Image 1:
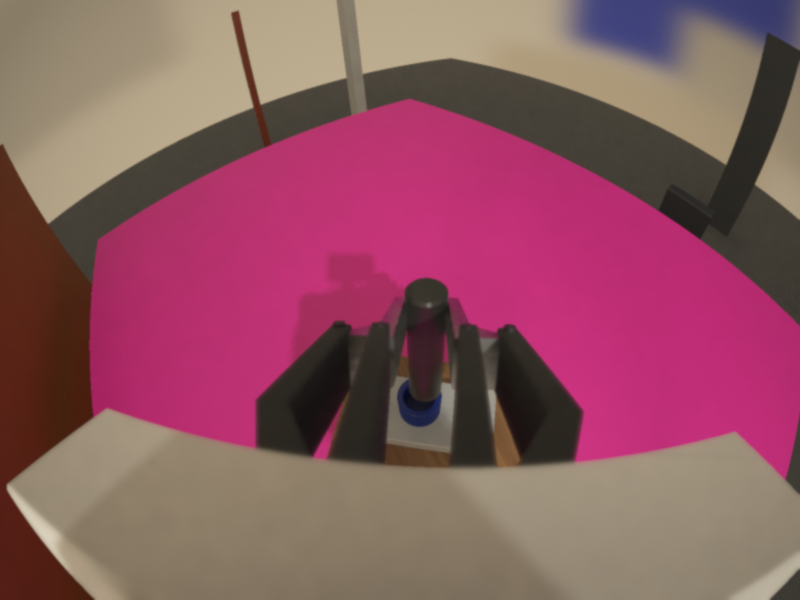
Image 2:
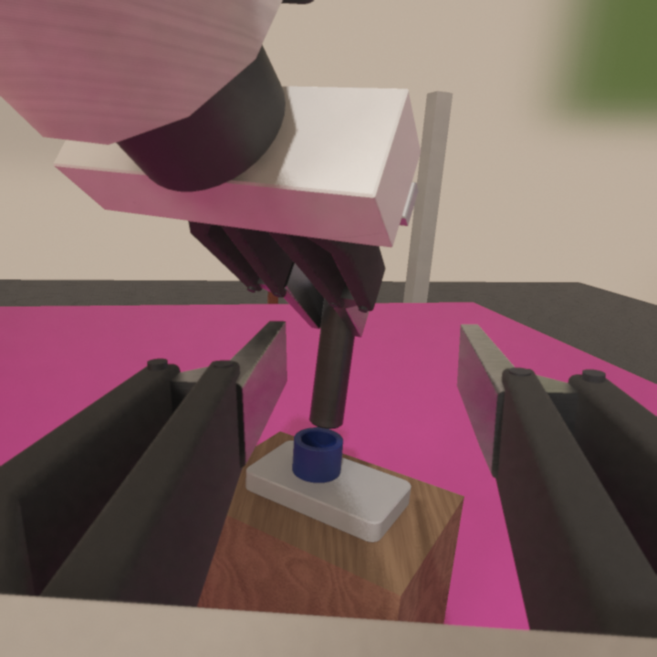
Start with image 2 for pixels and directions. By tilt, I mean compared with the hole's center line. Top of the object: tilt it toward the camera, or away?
Toward

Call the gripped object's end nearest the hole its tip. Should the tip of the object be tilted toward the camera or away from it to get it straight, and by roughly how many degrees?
Away from the camera, 7°

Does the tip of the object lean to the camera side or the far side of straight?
It leans to the camera side, by 7°.

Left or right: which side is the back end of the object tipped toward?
Right

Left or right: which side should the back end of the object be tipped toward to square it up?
Left

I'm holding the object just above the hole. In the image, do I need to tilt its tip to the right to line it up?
Yes

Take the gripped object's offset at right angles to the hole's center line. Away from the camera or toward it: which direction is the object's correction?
Away from the camera.

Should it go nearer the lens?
No

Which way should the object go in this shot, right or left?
It should go left.

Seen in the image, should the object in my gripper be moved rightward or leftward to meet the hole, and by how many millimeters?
Leftward, 4 mm
